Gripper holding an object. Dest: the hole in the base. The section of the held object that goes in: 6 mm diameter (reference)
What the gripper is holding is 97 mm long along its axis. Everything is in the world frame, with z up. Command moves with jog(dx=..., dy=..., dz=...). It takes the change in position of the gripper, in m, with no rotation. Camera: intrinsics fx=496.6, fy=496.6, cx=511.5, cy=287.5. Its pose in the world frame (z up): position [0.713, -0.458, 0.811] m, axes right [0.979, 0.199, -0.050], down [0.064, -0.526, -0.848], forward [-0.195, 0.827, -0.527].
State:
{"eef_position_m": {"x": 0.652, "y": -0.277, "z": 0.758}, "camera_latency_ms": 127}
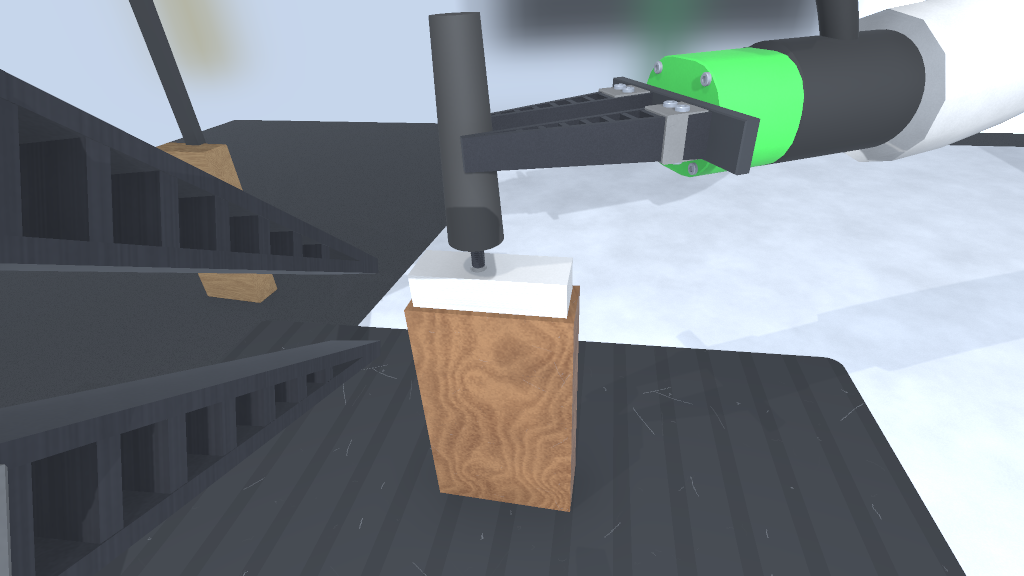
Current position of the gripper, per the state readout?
{"x": 0.652, "y": -0.277, "z": 0.758}

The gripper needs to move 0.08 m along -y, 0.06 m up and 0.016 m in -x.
jog(dx=-0.016, dy=-0.080, dz=0.060)
